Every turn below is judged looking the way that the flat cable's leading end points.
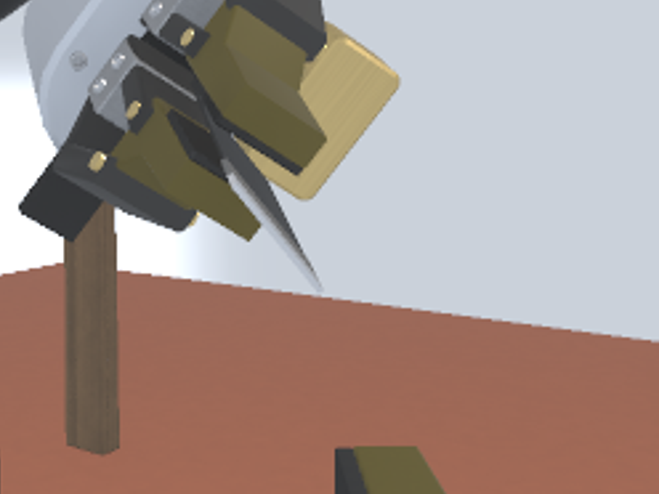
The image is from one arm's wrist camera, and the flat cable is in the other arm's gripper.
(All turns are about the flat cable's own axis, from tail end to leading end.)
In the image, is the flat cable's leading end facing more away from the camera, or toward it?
toward

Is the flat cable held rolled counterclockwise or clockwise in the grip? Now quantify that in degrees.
counterclockwise, 17 deg

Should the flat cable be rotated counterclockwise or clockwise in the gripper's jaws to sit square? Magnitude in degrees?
clockwise, 17 deg
